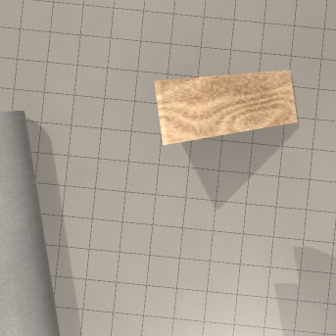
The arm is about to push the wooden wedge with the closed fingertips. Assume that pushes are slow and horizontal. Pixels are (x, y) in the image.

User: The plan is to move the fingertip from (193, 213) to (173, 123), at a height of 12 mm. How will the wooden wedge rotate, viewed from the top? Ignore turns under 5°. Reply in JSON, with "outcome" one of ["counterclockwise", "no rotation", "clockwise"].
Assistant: {"outcome": "clockwise"}
